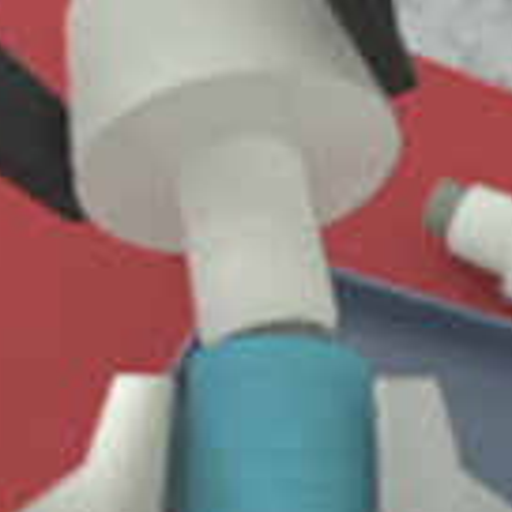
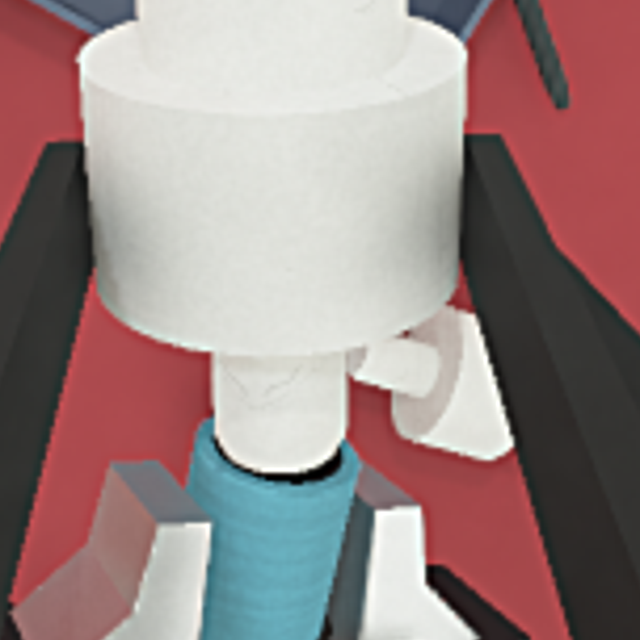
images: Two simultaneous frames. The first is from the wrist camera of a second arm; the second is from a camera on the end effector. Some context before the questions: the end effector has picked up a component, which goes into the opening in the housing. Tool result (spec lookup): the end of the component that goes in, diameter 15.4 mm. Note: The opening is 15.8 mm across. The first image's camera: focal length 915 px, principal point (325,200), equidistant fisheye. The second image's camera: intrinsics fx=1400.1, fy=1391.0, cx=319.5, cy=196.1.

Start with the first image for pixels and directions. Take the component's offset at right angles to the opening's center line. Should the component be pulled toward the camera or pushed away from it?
pushed

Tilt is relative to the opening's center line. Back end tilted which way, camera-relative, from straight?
Away from the camera.

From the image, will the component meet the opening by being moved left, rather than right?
No

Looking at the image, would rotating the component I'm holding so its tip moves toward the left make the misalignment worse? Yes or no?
No

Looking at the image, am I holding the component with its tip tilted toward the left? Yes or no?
No

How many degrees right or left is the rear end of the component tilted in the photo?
12° left.
